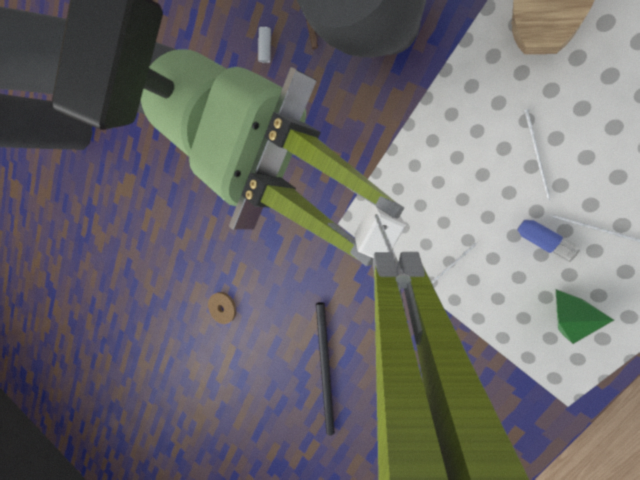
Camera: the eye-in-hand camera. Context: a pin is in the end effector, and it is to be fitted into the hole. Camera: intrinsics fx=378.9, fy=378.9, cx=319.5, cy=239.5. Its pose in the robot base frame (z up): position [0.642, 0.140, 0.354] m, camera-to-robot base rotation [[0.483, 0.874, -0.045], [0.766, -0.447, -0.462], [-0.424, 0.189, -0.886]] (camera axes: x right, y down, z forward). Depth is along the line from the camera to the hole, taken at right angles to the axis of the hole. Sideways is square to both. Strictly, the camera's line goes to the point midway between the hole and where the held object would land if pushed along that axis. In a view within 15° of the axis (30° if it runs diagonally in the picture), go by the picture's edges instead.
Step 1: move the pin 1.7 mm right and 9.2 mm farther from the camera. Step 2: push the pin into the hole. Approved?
Yes. It's already straight, so go ahead.
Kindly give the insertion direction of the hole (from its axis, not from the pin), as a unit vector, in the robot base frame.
[-0.36, -0.26, -0.90]
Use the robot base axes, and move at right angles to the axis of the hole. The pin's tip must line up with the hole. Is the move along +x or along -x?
+x
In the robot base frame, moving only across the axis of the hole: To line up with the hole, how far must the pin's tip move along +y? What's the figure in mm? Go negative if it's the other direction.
-0.3
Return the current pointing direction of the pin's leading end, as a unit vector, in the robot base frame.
[-0.36, -0.26, -0.90]
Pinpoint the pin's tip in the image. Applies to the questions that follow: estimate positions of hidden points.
(375, 214)
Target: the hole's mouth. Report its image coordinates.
(384, 227)
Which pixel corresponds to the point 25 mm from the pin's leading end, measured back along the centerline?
(382, 230)
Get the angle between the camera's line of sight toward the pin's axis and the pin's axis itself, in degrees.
20
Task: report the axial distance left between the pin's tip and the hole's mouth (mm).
0.5
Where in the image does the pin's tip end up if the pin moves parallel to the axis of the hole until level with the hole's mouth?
(375, 213)
